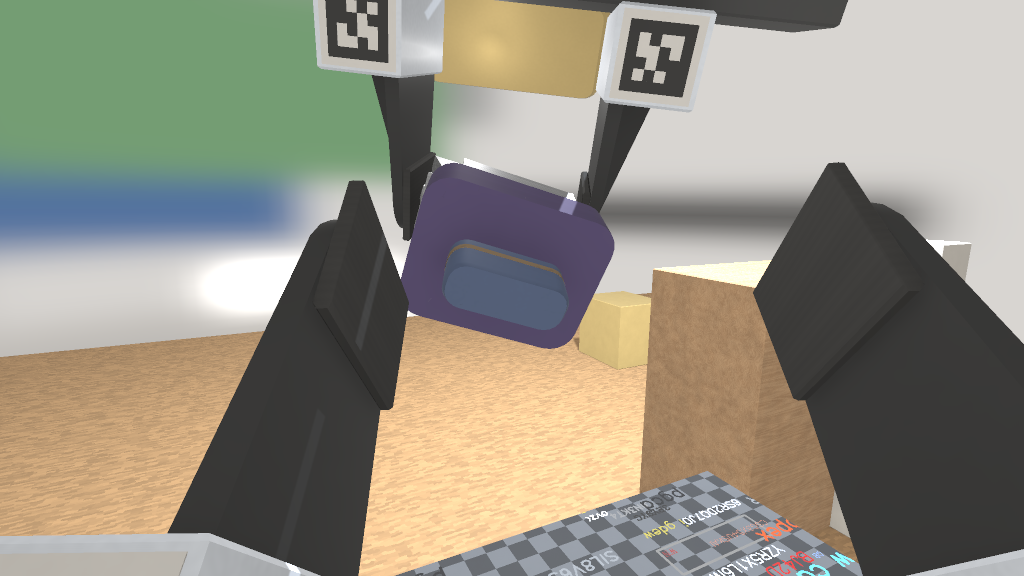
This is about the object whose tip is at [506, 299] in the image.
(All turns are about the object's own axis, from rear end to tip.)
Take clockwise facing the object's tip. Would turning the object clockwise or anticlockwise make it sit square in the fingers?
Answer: Anticlockwise
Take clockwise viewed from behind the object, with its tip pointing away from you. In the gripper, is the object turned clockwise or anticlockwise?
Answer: Anticlockwise
